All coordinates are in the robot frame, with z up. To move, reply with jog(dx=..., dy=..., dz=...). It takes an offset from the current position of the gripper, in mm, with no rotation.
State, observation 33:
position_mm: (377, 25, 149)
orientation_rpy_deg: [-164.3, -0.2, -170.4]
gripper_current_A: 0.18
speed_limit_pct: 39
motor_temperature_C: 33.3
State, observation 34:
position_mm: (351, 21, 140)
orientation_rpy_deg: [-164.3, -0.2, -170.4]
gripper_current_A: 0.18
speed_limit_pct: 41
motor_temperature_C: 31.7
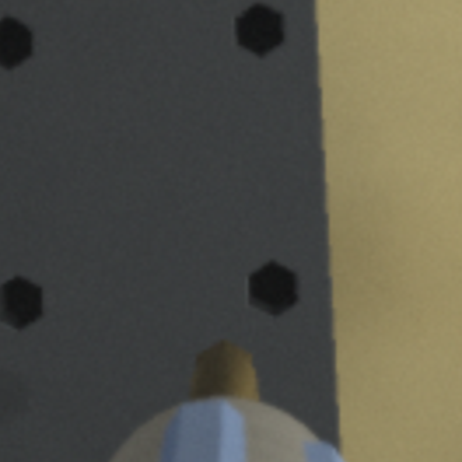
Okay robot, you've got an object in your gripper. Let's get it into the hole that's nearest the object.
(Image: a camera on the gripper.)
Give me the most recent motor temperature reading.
31.7 C
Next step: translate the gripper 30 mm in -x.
jog(dx=-30, dy=0, dz=0)
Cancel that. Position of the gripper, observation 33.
(377, 25, 149)
